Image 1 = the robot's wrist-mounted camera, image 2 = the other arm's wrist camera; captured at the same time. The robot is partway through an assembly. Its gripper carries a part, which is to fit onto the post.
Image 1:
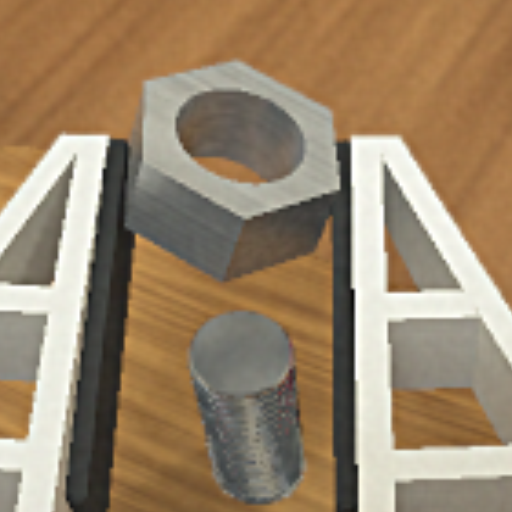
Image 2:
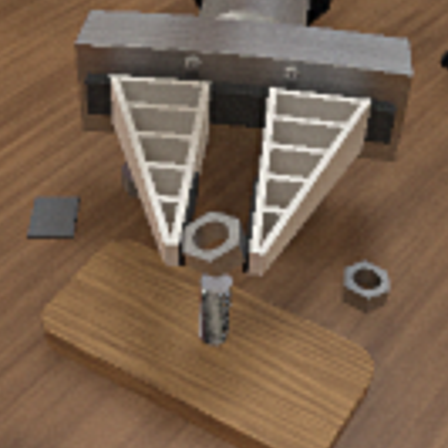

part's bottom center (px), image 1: [218, 202]
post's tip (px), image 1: [240, 351]
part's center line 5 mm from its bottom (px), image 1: [231, 163]
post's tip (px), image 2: [216, 281]
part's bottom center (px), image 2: [218, 254]
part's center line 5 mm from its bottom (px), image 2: [214, 243]
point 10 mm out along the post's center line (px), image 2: [217, 258]
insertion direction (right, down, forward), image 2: [0.02, 0.56, 0.83]
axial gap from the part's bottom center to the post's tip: 17.1 mm
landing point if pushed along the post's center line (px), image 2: [216, 293]
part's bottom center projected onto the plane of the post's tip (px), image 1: [233, 304]

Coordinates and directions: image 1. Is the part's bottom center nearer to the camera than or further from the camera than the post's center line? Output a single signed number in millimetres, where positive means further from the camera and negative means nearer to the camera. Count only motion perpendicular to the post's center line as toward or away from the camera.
5.3

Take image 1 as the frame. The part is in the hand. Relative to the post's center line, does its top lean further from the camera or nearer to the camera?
further

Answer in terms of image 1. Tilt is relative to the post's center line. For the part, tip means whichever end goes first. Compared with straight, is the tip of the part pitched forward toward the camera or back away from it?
The tip is pitched forward toward the camera.

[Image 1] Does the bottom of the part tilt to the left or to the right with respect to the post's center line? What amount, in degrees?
17° left

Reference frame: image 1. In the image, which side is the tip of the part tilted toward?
Left

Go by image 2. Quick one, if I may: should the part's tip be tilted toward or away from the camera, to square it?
Toward

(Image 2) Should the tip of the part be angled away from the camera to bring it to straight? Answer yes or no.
no
